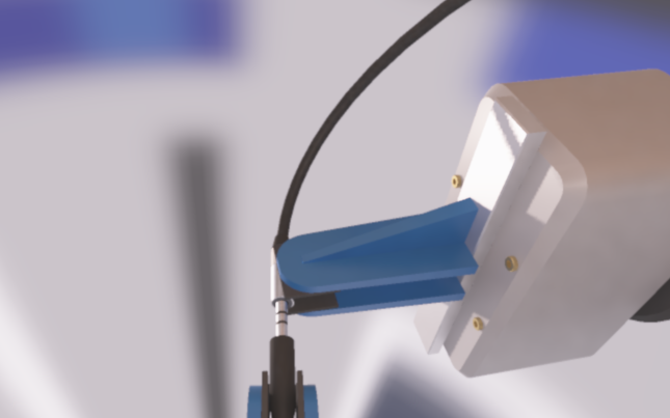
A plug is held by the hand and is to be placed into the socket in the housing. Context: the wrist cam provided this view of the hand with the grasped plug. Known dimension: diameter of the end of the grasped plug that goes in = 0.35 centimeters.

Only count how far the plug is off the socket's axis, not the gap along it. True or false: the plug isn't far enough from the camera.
True
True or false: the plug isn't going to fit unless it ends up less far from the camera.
False
